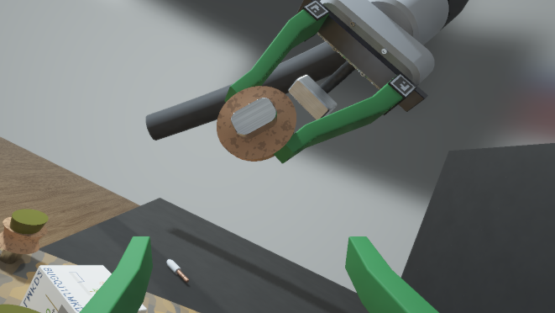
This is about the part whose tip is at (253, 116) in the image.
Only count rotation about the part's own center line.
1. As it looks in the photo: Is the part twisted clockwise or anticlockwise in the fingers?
clockwise
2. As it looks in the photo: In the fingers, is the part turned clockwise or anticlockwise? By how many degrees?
clockwise, 13 degrees
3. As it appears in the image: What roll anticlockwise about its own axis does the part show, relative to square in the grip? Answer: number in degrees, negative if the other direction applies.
-13
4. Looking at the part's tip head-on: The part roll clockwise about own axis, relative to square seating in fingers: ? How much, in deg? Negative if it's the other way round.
13
